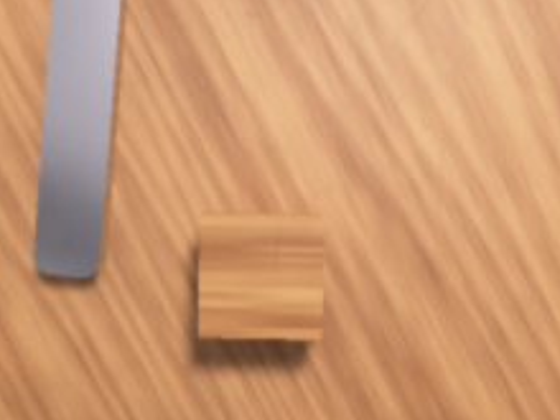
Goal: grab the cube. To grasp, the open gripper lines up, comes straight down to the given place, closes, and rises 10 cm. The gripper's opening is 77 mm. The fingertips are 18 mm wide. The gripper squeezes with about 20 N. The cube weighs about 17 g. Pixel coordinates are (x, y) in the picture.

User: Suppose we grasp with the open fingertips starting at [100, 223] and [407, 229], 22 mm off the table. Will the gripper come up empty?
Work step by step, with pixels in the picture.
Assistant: Way in: clear.
The fingers overlap it by 8 mm from their tips.
Width at the pads: 29 mm
Once gripped, the pads press on it head-on.
Weight: about 17 g
Center of mass: [262, 272], 11 mm horizontally from the middle of where it's gripped
The pads can hold that.
Answer: No.
